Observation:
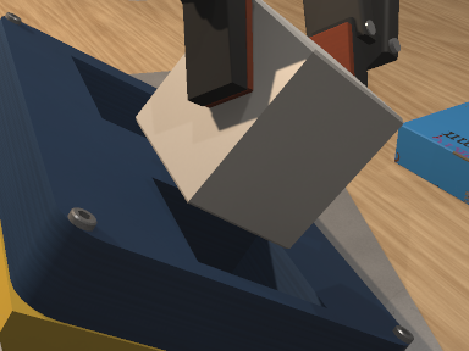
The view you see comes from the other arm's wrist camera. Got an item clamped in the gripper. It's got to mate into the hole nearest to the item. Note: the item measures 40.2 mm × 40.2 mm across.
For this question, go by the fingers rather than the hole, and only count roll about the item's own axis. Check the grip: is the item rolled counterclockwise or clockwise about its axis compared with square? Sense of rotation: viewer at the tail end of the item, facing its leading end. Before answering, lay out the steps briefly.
Across its leading end, its midline runs from (160, 159) to (254, 206)
Square in the fingers, that would run from (163, 164) to (250, 202)
So it's rolled about 7° clockwise
So: Clockwise

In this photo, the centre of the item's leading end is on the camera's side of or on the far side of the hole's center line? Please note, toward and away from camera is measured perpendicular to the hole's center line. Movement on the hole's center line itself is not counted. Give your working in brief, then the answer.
Leading end at (210, 184), hole at (236, 240)
Gap along the axis ≈ 11.1 mm
Pushed straight in, it lands at (189, 216)
Its miss has a component of 5.5 px towards the camera
Scale that way ≈ 1.09 px/mm
Offset = 5.5 / 1.09 = 5.0 mm
So: Camera's side

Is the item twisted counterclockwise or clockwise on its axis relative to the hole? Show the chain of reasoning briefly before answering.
Across its leading end, its midline runs from (160, 159) to (254, 206)
Matched to the hole, that would run from (157, 154) to (257, 212)
So it's rolled about 8° counterclockwise
So: Counterclockwise
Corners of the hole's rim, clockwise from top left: (151, 177), (265, 224), (327, 308), (198, 262)
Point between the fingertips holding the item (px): (285, 124)
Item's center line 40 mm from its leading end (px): (304, 72)
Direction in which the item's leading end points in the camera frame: [-0.61, 0.73, 0.29]
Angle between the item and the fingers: 51 degrees
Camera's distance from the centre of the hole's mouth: 21.0 cm
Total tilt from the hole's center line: 7 degrees
